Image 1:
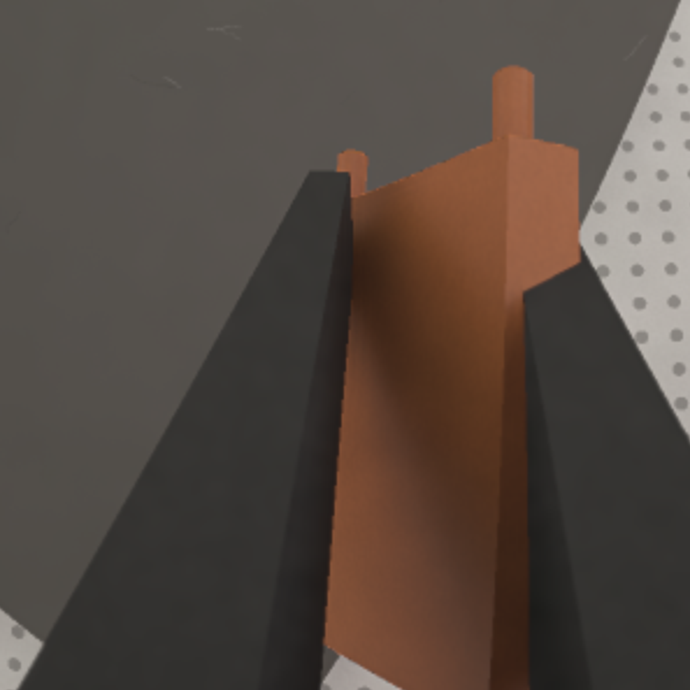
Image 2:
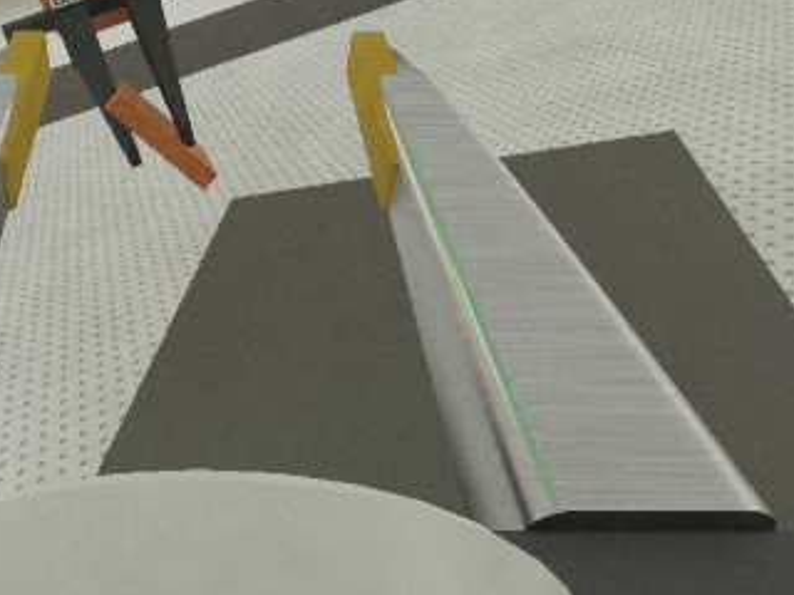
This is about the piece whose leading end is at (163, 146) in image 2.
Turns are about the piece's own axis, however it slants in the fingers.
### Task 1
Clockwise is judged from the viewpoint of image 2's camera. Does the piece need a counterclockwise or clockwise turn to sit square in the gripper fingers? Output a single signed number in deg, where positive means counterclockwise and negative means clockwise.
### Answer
-30

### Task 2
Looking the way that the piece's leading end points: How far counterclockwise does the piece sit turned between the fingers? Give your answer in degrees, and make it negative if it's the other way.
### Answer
-30
